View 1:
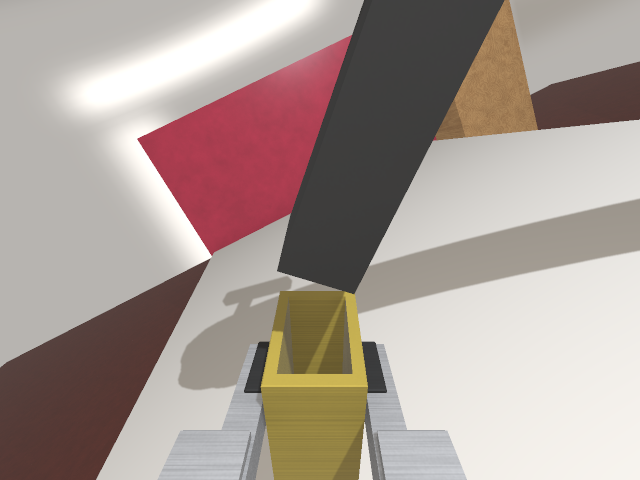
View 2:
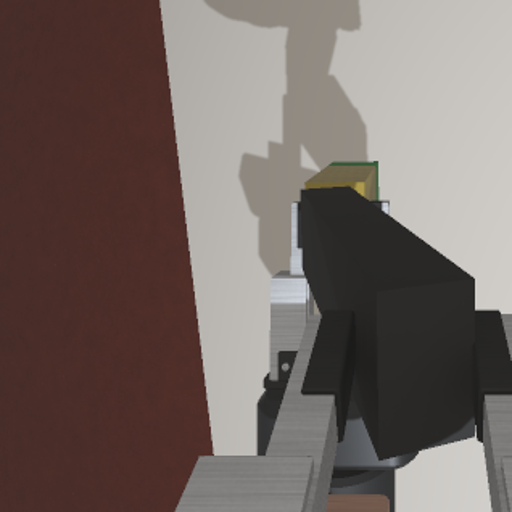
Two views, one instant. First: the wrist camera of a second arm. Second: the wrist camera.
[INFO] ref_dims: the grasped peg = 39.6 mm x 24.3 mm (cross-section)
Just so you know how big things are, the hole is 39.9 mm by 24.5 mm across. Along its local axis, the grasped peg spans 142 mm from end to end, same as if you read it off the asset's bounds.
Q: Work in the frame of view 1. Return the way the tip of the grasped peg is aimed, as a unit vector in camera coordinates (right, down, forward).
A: [-0.34, 0.83, 0.44]
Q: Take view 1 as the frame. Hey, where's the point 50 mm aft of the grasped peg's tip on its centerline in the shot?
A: (377, 104)
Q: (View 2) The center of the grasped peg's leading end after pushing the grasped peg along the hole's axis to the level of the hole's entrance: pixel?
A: (336, 213)
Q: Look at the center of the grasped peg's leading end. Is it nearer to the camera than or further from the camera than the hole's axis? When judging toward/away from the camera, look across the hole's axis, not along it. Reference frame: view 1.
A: further
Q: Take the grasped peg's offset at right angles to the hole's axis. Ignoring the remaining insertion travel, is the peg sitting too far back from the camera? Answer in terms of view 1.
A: Yes.
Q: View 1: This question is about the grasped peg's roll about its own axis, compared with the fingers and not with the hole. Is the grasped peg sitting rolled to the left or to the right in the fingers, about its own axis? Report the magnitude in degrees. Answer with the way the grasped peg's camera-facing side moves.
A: 0 degrees
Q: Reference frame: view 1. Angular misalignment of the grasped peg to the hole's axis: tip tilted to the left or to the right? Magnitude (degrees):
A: left, 20 degrees
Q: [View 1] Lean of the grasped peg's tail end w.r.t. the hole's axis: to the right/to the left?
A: right
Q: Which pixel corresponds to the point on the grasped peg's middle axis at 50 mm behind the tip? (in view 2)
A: (346, 255)
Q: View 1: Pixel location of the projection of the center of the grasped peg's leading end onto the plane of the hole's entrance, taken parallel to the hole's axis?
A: (318, 316)
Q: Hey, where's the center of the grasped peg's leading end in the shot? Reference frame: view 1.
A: (317, 250)
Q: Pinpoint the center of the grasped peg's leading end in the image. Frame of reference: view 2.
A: (326, 227)
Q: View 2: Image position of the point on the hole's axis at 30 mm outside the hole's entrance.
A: (325, 240)
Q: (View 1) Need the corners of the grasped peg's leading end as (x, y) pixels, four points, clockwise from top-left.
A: (289, 216), (346, 235), (354, 294), (276, 271)
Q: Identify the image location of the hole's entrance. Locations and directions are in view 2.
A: (335, 225)
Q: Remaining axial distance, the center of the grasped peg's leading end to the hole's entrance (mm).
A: 30.6 mm
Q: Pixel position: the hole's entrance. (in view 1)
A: (316, 329)
